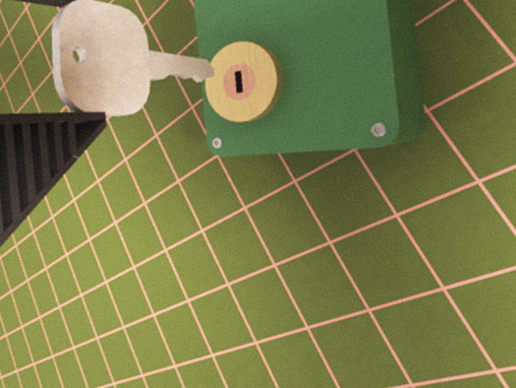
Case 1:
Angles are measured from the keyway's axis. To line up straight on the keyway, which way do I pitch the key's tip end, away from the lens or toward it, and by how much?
Away from the lens, 6°
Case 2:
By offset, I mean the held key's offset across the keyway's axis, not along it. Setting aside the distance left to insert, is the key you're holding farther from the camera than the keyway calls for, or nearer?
Nearer
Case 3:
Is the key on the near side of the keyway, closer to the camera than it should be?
Yes
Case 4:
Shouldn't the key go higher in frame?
No
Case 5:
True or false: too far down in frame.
False
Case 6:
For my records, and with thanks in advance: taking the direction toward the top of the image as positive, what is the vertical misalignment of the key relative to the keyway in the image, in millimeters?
+2.0 mm
